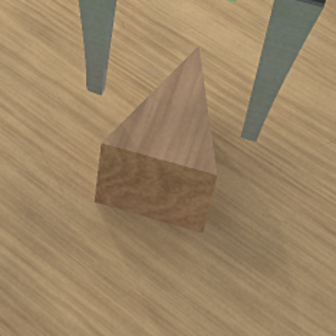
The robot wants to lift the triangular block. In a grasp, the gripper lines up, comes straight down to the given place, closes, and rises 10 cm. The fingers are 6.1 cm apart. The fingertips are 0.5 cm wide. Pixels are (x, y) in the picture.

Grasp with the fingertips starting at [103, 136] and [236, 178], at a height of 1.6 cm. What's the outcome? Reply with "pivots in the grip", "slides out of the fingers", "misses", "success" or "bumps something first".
success
